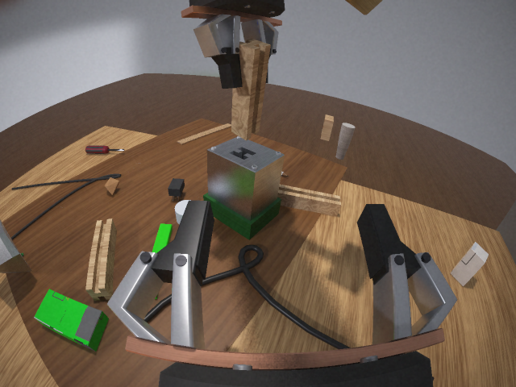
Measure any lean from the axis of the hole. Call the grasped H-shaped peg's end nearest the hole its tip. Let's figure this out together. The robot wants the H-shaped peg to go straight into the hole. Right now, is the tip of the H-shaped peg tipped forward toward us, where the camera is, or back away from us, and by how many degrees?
Back away from us, 17 degrees.
